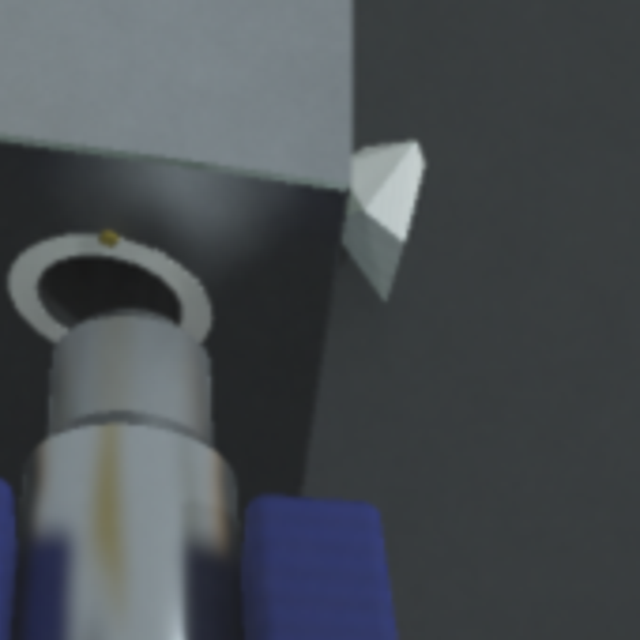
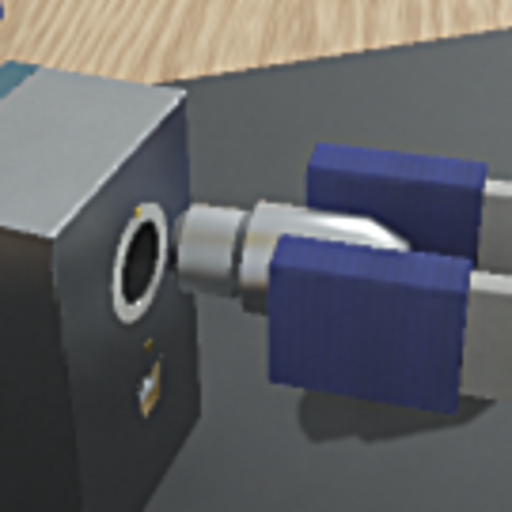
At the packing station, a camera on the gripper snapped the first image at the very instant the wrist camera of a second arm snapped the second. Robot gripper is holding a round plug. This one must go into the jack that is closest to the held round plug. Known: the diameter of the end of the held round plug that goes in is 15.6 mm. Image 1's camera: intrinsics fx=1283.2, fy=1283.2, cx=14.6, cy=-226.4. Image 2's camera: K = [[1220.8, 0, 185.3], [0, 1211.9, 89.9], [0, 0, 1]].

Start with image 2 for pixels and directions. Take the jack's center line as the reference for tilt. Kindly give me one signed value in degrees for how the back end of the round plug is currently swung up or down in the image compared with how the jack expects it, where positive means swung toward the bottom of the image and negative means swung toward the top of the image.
-4°
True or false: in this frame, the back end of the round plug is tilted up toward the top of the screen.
True
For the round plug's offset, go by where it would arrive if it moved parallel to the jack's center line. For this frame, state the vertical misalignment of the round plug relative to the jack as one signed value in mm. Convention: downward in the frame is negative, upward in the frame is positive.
+4.3 mm
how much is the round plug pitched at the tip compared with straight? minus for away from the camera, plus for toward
+6°
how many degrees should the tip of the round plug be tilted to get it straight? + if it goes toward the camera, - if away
-6°
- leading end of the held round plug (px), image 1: (130, 340)
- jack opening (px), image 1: (108, 301)
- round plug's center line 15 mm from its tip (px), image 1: (128, 493)
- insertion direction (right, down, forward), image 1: [0.21, -0.55, 0.81]
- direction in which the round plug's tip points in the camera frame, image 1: [0.09, -0.56, 0.82]
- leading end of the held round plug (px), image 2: (177, 245)
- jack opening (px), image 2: (140, 262)
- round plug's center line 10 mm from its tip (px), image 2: (232, 253)
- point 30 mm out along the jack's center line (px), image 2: (299, 298)
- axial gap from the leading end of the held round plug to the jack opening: 6.0 mm
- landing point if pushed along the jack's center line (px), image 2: (147, 239)
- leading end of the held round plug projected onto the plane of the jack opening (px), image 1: (138, 289)
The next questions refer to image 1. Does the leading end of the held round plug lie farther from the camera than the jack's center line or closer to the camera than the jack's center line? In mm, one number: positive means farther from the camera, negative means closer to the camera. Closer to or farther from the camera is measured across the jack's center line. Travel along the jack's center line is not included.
-3.3
